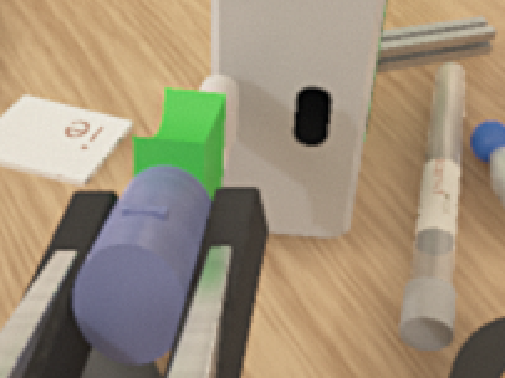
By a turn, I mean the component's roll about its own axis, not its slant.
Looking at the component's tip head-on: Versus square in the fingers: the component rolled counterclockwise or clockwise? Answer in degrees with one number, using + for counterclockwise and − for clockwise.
+10

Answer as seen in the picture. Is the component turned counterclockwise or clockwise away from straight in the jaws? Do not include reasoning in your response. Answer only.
clockwise

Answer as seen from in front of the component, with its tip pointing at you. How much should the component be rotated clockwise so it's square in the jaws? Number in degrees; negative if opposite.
+10

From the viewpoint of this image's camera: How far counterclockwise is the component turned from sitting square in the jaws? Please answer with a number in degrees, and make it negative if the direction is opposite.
-10
